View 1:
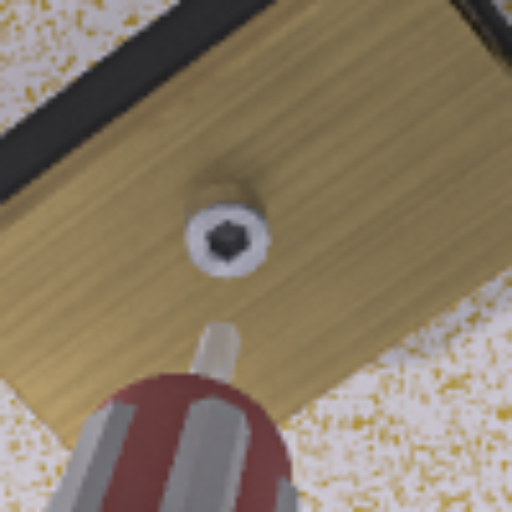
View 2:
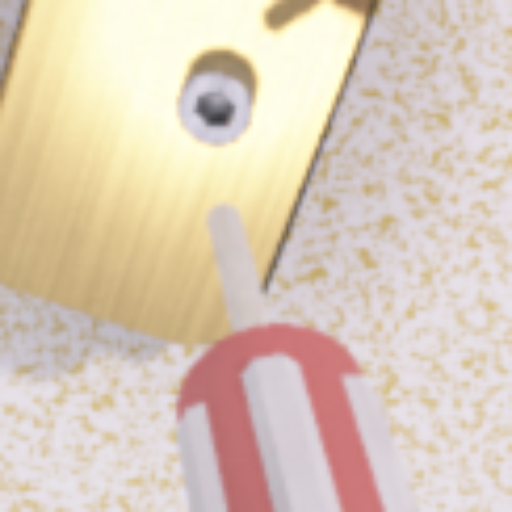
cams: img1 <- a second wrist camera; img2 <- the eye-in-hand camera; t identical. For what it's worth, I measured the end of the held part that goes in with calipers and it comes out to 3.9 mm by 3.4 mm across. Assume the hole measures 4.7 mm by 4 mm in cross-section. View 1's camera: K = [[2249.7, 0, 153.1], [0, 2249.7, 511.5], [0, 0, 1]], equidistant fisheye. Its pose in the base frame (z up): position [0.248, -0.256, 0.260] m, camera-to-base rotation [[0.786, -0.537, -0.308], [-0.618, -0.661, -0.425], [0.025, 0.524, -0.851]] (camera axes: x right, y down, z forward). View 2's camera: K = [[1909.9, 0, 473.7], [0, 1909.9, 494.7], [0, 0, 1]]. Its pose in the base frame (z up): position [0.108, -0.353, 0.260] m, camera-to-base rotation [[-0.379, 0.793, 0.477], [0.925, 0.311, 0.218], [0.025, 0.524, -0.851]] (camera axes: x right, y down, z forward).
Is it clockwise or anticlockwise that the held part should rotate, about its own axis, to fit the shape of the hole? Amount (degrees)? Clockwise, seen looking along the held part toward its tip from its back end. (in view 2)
Hard to tell from this view: somewhere between 42.0° clockwise and 9.0° clockwise. I'd look again from closer, or from another side.

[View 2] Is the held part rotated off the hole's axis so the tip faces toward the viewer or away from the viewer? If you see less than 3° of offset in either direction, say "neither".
neither

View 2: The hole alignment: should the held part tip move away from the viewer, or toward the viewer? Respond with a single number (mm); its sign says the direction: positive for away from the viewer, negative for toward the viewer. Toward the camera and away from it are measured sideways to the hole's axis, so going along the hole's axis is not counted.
-0.5

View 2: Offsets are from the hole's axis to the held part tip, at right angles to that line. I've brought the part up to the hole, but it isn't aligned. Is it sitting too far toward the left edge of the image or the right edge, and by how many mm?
The right edge, 3.8 mm

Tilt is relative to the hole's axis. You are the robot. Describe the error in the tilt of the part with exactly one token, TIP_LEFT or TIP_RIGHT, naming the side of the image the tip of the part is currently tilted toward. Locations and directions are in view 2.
TIP_LEFT
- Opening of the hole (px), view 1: (228, 242)
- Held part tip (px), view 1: (221, 337)
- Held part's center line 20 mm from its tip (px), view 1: (203, 404)
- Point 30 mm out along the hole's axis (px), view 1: (245, 370)
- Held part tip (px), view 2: (223, 216)
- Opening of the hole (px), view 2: (214, 111)
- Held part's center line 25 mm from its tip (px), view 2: (253, 332)
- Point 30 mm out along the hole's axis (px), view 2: (189, 208)
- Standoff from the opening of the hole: 28.9 mm
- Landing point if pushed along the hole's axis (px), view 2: (243, 123)
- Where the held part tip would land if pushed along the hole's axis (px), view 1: (207, 217)
